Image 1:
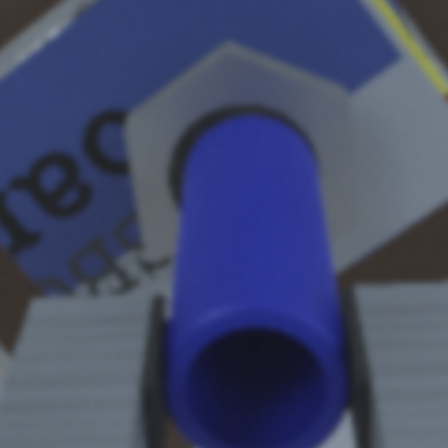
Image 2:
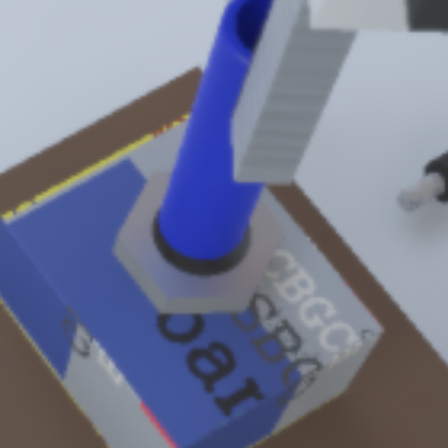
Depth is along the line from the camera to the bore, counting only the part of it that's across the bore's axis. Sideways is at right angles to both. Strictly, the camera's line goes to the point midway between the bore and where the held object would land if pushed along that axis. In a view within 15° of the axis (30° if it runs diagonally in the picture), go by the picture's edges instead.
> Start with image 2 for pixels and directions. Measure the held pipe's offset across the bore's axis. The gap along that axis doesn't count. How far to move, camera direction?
1 mm toward the camera.
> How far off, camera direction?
1 mm too far from the camera.
